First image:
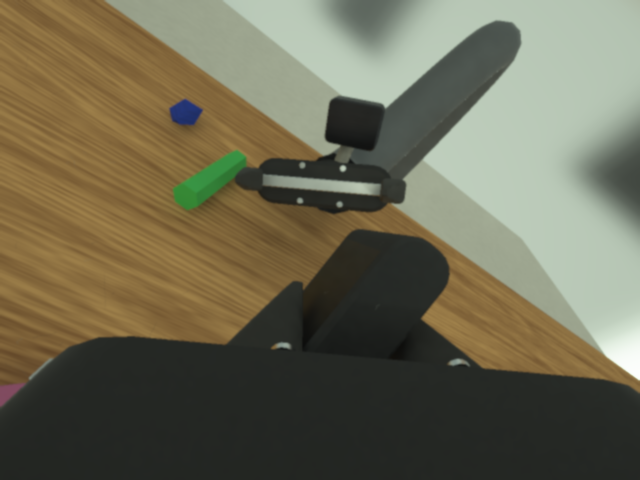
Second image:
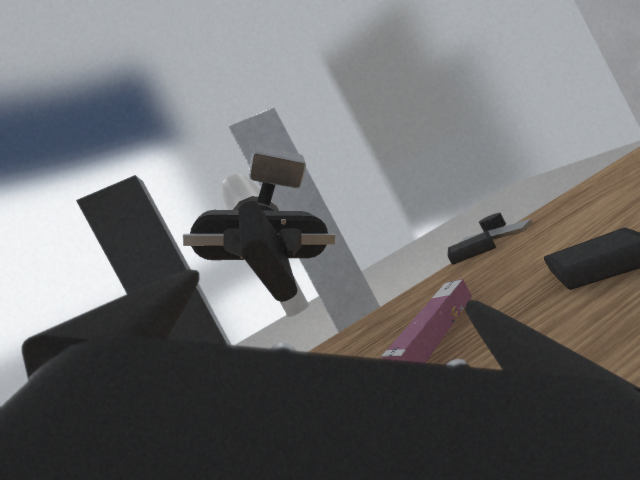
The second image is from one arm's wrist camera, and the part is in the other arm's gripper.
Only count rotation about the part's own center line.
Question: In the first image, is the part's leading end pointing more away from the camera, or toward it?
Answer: Away

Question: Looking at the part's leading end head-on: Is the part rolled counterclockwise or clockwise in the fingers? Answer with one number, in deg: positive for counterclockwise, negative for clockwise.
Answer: +32

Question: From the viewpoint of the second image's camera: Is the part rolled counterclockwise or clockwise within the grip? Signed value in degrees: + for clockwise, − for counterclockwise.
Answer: -32

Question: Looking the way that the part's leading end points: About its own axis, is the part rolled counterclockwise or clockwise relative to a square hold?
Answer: Clockwise

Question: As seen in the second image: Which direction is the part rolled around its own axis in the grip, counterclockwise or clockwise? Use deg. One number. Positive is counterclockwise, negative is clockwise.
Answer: +32
